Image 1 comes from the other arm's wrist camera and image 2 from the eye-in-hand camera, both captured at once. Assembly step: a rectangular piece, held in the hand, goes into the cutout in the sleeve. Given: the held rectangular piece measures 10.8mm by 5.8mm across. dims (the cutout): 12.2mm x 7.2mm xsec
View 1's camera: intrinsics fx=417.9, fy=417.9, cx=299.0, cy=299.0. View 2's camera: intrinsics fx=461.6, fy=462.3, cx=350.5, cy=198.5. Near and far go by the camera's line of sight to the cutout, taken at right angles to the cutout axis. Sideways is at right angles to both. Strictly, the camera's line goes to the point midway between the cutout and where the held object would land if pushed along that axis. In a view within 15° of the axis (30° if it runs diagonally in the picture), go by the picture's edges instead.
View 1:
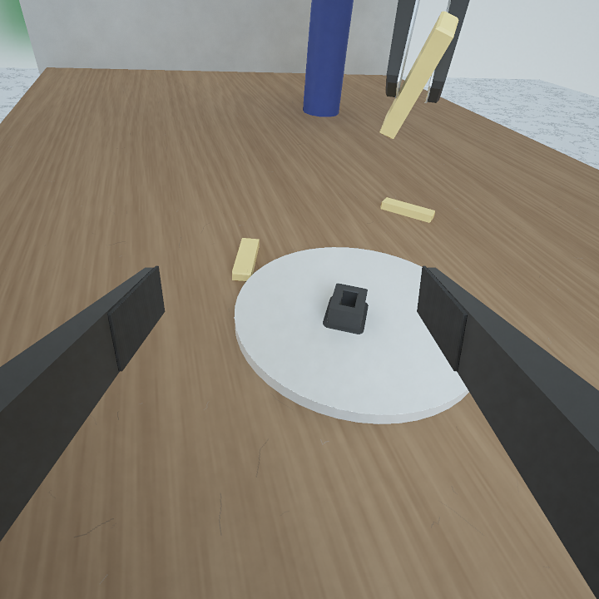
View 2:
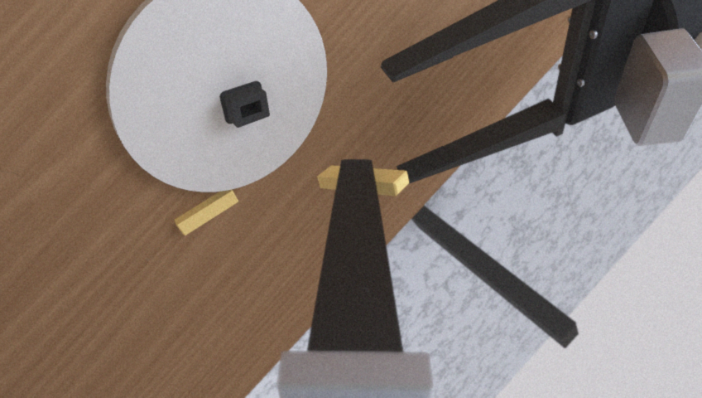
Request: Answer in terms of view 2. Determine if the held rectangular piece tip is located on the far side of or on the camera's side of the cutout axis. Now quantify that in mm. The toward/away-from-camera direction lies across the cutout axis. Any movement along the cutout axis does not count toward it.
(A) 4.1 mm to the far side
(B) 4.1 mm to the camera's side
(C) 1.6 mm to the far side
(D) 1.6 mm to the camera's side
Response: B

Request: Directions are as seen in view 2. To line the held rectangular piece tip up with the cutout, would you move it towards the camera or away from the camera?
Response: away
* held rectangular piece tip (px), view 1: (388, 128)
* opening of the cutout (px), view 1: (349, 298)
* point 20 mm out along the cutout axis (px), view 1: (355, 263)
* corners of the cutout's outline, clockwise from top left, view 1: (343, 289), (358, 292), (354, 307), (339, 304)
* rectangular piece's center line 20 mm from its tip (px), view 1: (415, 81)
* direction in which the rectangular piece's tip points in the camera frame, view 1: [-0.25, 0.43, 0.87]
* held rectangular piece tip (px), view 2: (324, 176)
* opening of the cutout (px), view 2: (251, 109)
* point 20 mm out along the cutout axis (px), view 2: (268, 124)
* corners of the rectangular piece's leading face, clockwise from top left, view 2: (317, 176), (329, 167), (331, 176), (319, 185)
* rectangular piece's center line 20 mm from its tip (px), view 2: (361, 179)
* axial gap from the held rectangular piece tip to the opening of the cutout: 79.8 mm
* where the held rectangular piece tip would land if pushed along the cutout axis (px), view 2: (245, 106)
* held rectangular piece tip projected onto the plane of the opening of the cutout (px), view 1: (356, 296)

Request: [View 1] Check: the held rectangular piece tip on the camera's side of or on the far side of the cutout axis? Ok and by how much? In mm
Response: 2.8 mm to the far side
